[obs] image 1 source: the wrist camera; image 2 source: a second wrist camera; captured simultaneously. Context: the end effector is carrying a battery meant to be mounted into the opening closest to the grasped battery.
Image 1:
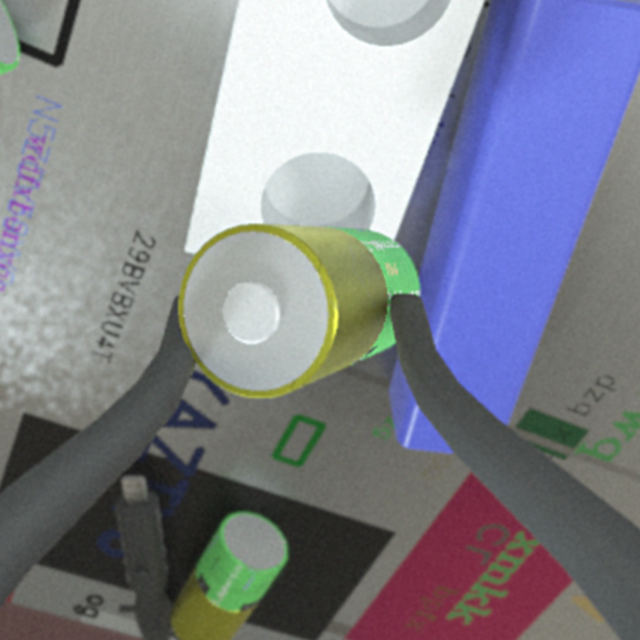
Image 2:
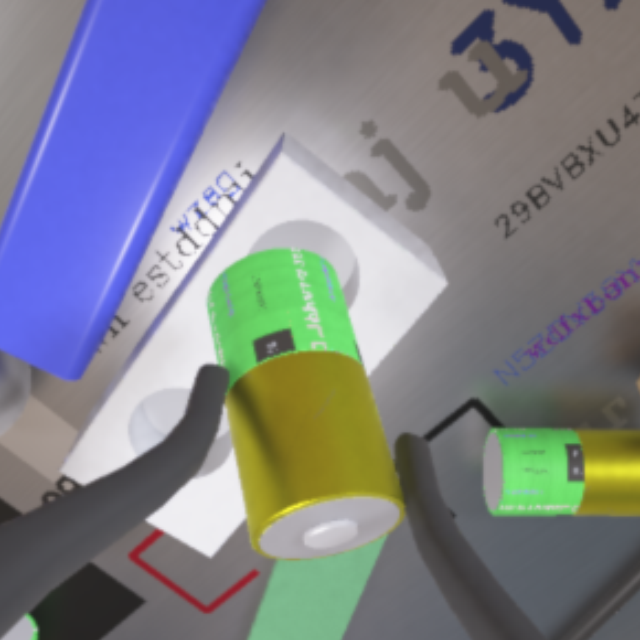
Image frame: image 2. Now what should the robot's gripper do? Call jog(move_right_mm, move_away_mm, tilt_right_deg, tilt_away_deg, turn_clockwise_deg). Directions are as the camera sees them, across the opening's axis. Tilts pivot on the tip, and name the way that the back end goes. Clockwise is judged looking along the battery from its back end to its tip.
jog(5.9, 6.8, -14, -31, 0)
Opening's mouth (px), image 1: (318, 207)
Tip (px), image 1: (358, 291)
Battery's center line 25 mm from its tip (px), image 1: (314, 300)
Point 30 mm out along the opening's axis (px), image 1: (321, 266)
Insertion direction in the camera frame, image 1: [0.00, -0.54, 0.84]
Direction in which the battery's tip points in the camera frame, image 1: [0.38, -0.11, 0.92]
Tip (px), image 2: (272, 294)
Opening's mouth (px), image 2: (301, 279)
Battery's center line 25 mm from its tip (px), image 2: (299, 402)
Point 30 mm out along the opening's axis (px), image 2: (300, 325)
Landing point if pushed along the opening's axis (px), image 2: (278, 248)
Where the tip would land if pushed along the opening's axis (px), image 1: (349, 225)
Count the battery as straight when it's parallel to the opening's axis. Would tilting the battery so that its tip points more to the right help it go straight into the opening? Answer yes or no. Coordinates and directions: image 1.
no
